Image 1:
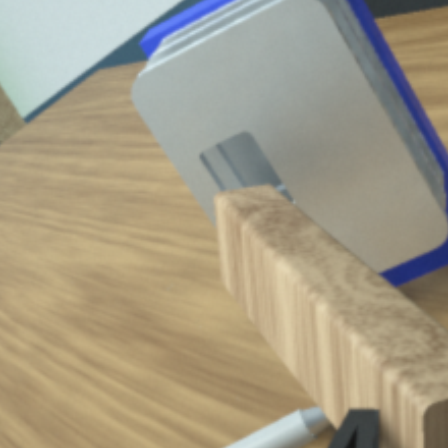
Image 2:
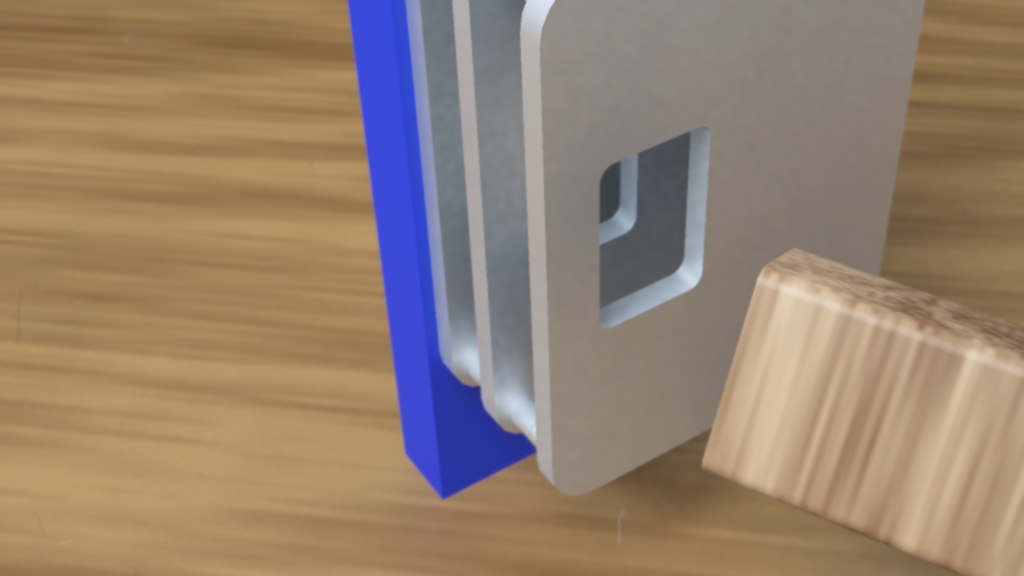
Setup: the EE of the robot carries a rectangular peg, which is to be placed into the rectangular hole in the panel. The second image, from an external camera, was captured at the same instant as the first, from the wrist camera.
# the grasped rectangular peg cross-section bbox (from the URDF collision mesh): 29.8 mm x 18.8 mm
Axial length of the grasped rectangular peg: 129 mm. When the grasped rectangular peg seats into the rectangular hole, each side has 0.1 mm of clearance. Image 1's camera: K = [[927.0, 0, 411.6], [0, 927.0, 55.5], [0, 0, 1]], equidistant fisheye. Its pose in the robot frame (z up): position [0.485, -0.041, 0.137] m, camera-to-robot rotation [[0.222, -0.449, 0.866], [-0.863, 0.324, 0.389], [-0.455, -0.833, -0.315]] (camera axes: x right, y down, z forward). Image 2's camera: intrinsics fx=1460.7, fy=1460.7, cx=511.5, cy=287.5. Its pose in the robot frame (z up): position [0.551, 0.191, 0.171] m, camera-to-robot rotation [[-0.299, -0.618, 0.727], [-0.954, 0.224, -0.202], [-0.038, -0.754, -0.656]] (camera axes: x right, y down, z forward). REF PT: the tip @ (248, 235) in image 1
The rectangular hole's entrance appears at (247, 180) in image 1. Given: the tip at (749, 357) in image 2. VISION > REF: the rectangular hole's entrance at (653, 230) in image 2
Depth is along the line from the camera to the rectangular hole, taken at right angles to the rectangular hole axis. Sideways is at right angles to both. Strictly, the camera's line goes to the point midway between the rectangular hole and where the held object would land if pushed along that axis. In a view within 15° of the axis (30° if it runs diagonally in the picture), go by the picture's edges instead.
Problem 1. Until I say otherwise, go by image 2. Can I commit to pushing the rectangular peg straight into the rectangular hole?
No. Swing the rectangular peg's tail end 20° down in the image and 20° closer to the camera, pivoting on its tip. Roll it 28° counterclockwise, as seen from its tail end. Move the rectangular peg 4.7 mm up in the image and 5.7 mm closer to the camera. Then slide it straight in.
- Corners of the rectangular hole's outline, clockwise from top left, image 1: (196, 153), (248, 128), (297, 205), (246, 228)
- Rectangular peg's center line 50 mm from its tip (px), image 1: (308, 299)
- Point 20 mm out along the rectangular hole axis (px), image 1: (237, 211)
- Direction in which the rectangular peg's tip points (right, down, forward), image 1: [-0.45, -0.15, 0.88]
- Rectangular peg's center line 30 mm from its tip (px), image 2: (964, 438)
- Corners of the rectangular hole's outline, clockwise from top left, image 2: (599, 169), (711, 121), (701, 284), (599, 333)
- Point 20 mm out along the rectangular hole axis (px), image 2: (743, 306)
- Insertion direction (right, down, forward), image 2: [-0.54, -0.54, 0.65]
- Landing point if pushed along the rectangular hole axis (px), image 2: (650, 270)
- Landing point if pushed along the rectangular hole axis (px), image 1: (258, 198)
